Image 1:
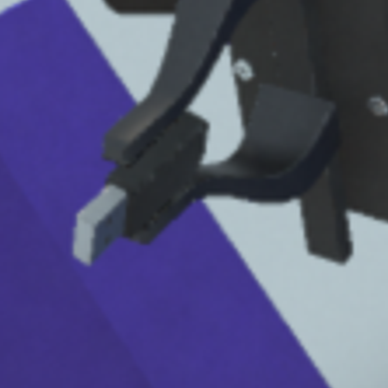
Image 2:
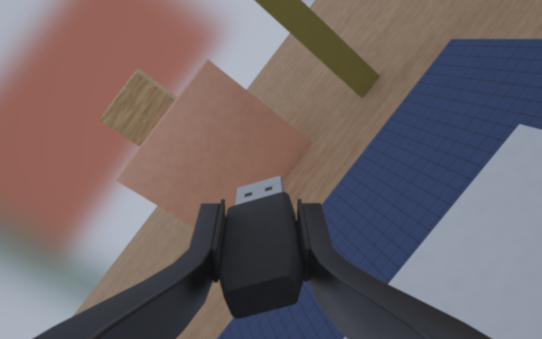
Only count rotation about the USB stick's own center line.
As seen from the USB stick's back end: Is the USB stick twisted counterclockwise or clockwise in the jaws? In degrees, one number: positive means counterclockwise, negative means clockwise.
+18
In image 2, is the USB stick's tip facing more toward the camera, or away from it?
Away
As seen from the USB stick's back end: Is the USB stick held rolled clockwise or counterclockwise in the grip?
Counterclockwise
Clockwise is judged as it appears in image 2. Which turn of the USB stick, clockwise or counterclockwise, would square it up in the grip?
Clockwise
